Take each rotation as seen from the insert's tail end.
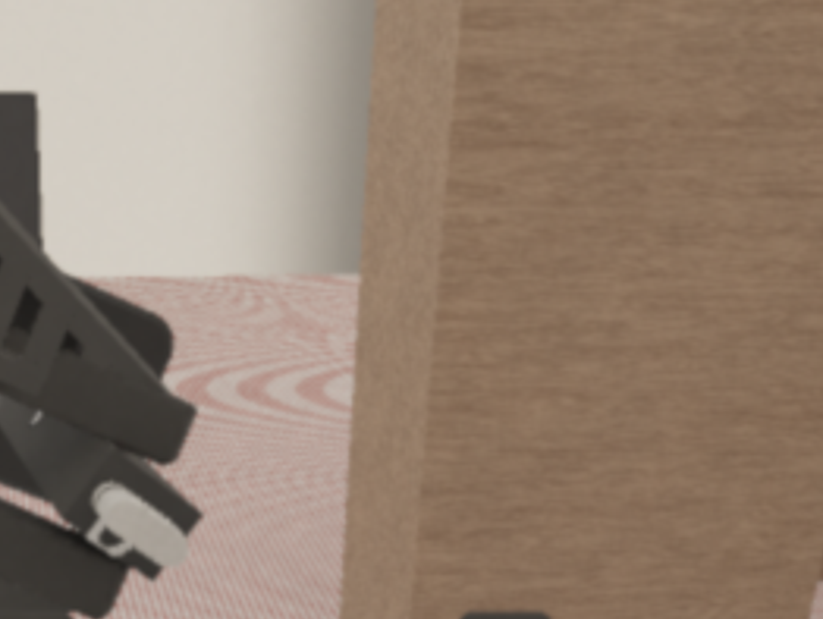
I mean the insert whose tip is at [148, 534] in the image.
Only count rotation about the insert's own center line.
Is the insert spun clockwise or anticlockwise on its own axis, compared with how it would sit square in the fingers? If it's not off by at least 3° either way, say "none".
Anticlockwise
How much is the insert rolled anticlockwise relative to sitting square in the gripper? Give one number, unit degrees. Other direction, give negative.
14
